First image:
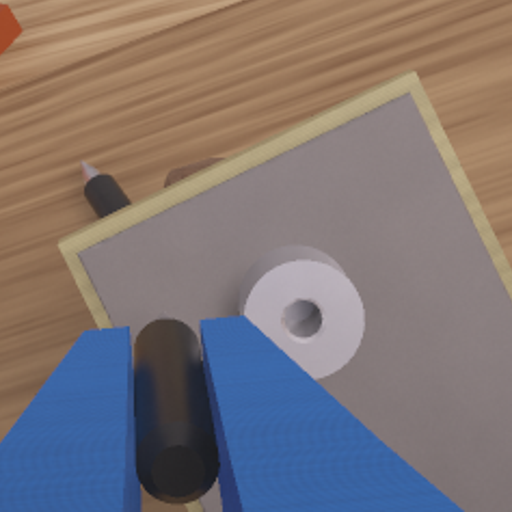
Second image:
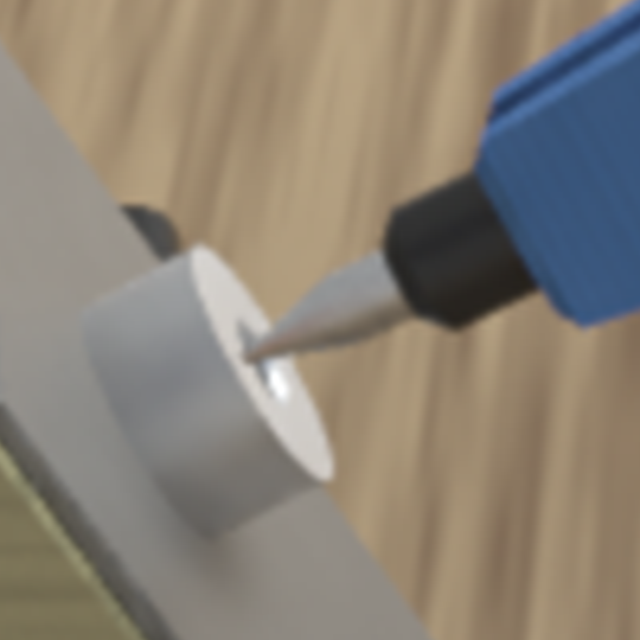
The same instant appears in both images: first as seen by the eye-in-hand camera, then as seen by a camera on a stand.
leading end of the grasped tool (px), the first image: (163, 314)
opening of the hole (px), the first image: (304, 320)
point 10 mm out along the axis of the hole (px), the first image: (313, 340)
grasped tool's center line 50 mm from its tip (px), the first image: (177, 463)
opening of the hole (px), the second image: (262, 362)
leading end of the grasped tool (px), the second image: (243, 359)
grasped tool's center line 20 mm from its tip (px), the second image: (478, 243)
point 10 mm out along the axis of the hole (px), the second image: (370, 304)
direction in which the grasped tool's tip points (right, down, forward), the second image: [-0.83, 0.47, 0.30]
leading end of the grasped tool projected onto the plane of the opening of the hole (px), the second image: (199, 382)
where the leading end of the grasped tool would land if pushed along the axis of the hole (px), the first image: (163, 307)
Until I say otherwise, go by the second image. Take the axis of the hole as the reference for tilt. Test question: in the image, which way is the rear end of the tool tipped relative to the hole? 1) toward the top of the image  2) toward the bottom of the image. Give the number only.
2
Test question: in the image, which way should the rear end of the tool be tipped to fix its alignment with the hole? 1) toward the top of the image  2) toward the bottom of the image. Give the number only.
1
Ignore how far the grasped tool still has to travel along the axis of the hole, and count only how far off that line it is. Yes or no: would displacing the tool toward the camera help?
No
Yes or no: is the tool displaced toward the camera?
Yes
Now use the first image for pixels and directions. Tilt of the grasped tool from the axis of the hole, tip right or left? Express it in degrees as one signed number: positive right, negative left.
0
